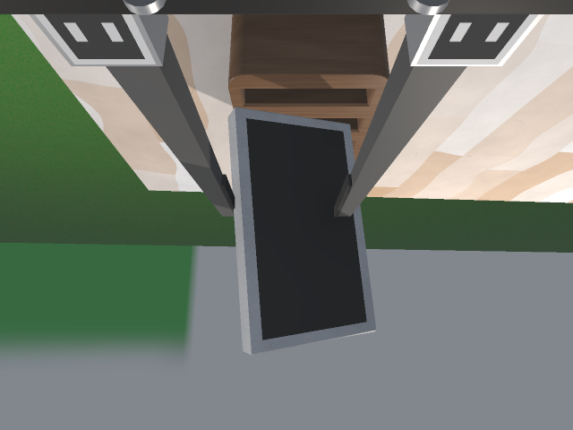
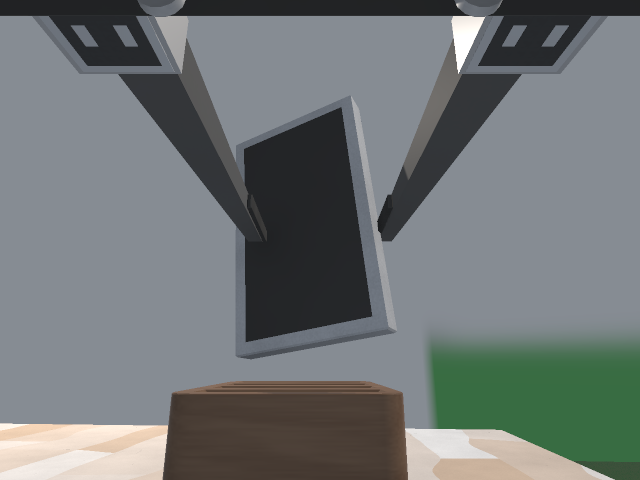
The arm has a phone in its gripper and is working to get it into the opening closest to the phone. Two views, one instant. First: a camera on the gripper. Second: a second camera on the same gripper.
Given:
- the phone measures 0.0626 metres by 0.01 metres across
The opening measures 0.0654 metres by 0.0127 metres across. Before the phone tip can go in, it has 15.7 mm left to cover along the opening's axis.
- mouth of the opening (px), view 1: [306, 98]
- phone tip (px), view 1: [292, 119]
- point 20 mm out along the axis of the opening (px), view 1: [307, 132]
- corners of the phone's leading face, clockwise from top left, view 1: [235, 106], [348, 123], [338, 130], [229, 115]
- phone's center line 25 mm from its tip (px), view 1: [297, 168]
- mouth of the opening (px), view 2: [291, 390]
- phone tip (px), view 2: [312, 345]
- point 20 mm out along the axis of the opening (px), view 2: [292, 334]
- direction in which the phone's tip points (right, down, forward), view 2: [0.09, 0.90, -0.42]
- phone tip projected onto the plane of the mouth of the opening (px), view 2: [311, 391]
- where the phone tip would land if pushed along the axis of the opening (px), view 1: [292, 92]

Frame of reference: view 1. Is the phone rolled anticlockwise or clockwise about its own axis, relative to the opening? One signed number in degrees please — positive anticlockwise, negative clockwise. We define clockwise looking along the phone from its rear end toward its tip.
-27

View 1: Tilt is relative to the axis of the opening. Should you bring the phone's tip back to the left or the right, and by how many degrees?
The right, 5°

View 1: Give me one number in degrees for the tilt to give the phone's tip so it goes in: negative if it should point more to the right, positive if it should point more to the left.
-5°

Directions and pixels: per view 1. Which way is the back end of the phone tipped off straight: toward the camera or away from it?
The back end is tipped away from the camera.

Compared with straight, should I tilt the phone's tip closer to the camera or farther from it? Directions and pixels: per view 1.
Farther from the camera.

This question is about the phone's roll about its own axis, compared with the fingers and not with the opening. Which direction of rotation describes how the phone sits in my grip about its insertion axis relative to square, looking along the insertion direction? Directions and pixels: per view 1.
Clockwise

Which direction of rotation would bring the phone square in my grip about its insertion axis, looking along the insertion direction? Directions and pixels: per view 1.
Counterclockwise

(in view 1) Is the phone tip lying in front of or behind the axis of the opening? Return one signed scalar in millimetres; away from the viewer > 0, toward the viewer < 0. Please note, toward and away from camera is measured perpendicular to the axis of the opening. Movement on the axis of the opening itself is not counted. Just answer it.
-5

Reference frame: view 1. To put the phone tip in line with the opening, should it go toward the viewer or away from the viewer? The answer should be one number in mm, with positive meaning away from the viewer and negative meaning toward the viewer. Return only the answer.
5

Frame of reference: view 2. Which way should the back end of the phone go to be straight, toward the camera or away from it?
Toward the camera, by 8°.

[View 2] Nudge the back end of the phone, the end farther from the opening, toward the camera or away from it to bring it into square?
Toward the camera
